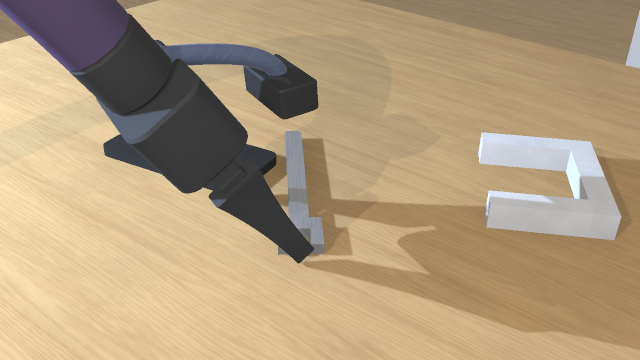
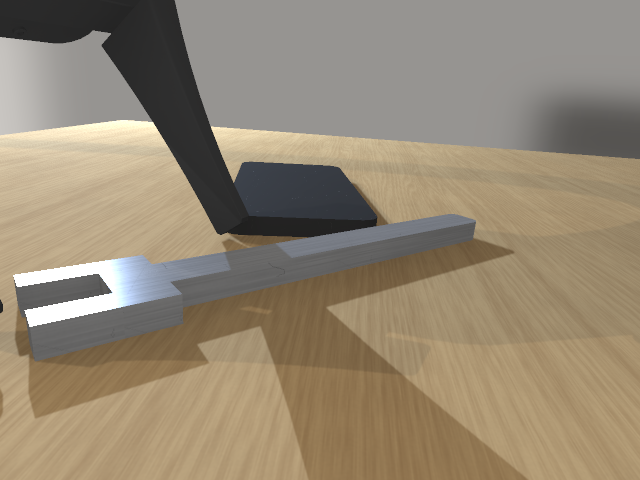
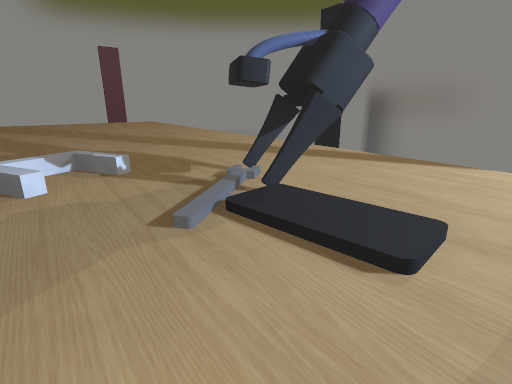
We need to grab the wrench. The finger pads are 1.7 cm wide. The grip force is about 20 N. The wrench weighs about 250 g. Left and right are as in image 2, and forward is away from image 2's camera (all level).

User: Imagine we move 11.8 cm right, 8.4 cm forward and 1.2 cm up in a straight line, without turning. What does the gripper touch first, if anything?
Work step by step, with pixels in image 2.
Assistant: Path of the gripper's tip: [142, 262] to [432, 195]
Height above the table: 0.6 cm to 1.8 cm
After 0.4 cm, a finger hits the phone at [230, 214].
Answer: The phone
